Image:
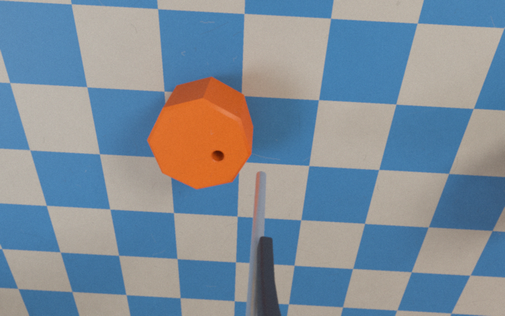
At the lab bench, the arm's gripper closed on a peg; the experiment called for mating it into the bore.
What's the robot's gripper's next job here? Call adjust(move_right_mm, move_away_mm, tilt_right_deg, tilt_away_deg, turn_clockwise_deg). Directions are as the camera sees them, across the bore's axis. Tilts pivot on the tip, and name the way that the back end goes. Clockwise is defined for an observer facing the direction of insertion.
adjust(-18.4, -1.9, 1, -7, 0)
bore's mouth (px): (217, 156)
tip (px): (261, 175)
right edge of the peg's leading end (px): (266, 175)
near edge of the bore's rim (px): (218, 151)
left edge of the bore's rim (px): (211, 155)
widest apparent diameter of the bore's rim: 13 px
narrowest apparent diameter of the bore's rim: 11 px
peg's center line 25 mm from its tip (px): (258, 221)
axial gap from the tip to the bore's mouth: 7 mm
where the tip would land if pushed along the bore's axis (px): (261, 165)
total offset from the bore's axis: 19 mm
